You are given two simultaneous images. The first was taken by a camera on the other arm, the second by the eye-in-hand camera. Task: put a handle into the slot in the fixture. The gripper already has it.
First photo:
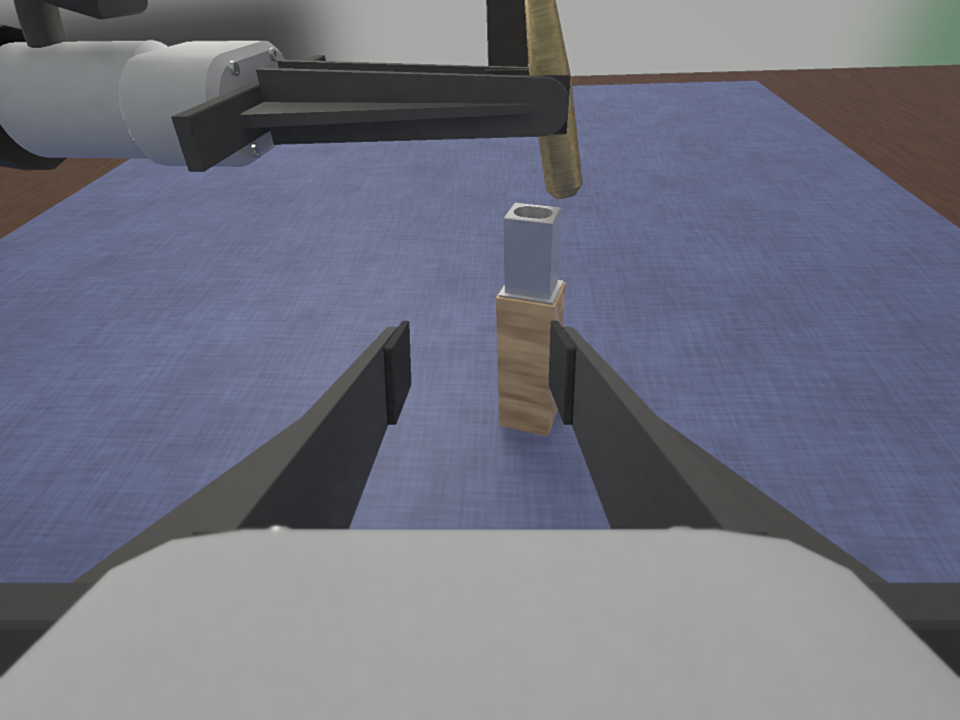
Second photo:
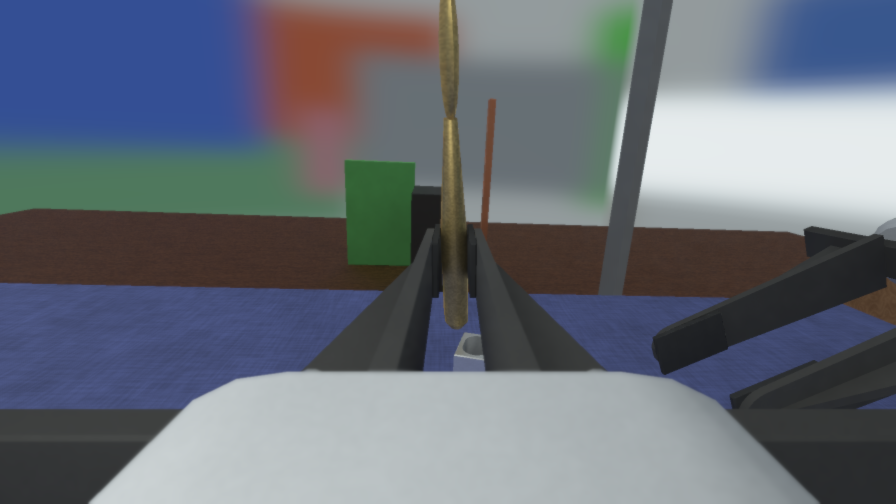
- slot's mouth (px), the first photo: (533, 212)
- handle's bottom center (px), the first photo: (565, 195)
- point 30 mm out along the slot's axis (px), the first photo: (534, 137)
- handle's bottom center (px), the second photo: (456, 323)
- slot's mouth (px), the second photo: (476, 345)
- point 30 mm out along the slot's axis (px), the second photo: (481, 279)
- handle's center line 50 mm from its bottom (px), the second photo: (453, 221)
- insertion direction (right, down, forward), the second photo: [-0.04, 0.96, 0.28]
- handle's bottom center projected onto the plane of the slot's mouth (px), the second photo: (455, 330)
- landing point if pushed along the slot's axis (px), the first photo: (564, 203)
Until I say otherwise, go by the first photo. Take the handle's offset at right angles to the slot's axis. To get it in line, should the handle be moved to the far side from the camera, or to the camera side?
To the camera side, 8.9 mm.
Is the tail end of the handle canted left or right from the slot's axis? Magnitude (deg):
left, 10 degrees
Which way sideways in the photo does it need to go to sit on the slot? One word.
left
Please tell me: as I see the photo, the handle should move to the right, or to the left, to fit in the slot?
To the left
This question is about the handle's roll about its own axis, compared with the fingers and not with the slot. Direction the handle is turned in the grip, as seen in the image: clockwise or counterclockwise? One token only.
counterclockwise
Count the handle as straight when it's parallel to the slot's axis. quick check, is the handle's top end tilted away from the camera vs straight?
yes
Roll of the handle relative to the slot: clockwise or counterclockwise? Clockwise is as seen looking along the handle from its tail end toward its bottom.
counterclockwise
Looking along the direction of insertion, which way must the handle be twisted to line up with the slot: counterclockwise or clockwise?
clockwise
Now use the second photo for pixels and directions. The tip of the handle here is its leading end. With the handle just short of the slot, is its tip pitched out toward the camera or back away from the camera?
Back away from the camera
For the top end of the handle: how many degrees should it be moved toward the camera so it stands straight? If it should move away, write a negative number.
-10°
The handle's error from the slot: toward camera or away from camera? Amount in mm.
Away from camera, 12.5 mm.
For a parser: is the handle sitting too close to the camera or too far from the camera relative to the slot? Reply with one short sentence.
It is too far from the camera.
